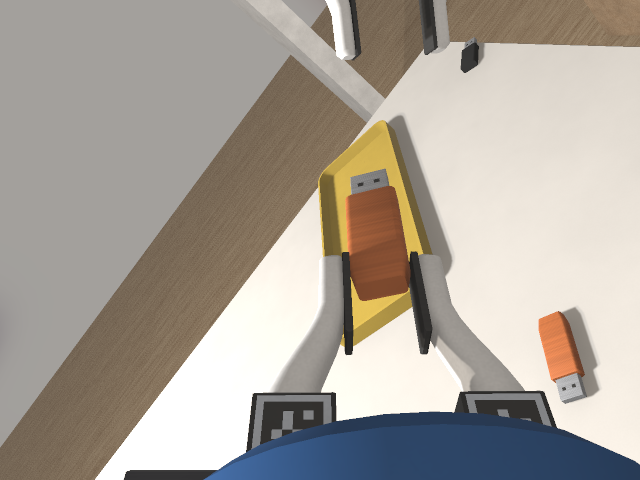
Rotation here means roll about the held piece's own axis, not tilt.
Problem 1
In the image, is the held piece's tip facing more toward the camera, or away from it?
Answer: Away

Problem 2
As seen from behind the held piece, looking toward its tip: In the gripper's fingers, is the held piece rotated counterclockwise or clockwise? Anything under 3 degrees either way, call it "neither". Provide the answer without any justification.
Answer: Counterclockwise
